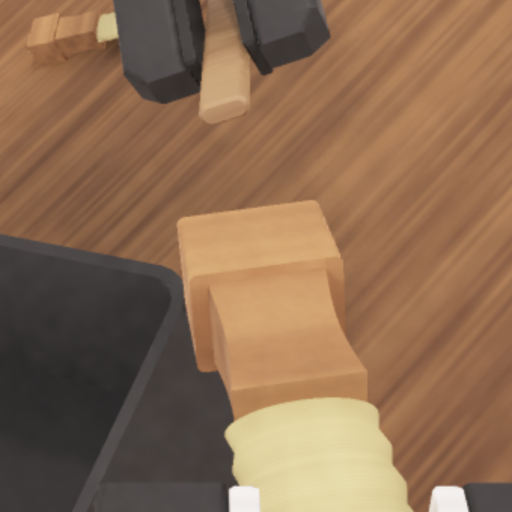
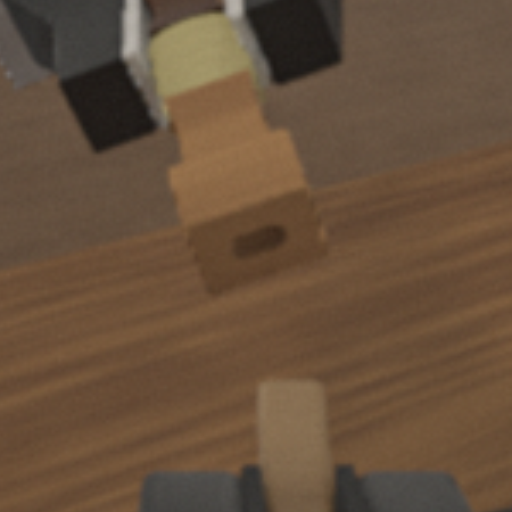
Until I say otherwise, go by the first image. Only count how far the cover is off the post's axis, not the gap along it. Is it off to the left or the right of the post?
right

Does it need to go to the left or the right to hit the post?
left

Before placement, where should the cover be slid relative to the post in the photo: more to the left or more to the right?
It should be slid more to the left.

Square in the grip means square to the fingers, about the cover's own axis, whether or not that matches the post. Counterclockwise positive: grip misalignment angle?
+5°

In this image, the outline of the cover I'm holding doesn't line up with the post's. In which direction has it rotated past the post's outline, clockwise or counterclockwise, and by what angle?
Clockwise, 17°.

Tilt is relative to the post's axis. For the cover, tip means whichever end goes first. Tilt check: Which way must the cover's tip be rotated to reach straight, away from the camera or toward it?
The tip must be rotated 3° toward the camera.

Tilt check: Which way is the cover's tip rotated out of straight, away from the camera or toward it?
The tip is rotated 3° away from the camera.

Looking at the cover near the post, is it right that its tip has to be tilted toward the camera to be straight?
Yes

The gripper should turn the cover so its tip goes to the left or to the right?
So the tip goes to the right.

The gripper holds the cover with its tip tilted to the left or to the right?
The tip is tilted to the left.

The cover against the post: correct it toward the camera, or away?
toward the camera

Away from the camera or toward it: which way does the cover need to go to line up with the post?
toward
